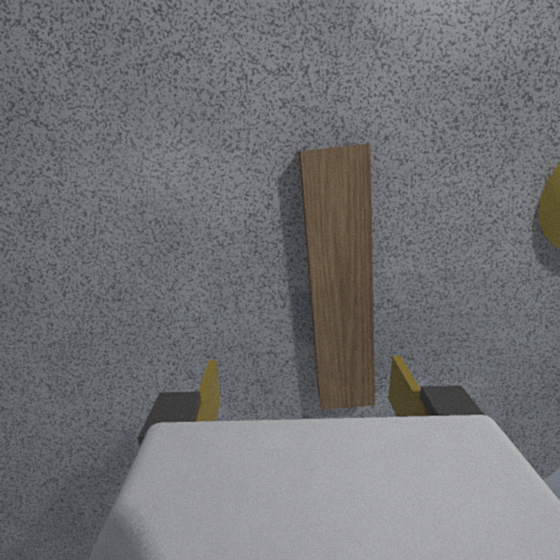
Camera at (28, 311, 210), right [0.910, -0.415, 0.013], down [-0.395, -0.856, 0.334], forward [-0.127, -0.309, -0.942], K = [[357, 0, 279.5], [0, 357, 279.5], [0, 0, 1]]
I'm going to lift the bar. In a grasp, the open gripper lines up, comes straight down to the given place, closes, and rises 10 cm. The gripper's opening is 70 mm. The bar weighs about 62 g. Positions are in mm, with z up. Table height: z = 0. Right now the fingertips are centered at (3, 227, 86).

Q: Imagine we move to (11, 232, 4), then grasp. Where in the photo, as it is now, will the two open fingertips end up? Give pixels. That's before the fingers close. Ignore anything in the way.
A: (246, 290) and (359, 287)

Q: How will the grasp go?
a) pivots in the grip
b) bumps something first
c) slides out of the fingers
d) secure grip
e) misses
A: b

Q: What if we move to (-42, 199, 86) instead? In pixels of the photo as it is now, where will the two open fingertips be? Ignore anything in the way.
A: (158, 464) and (314, 460)

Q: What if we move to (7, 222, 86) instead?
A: (233, 386) and (402, 382)
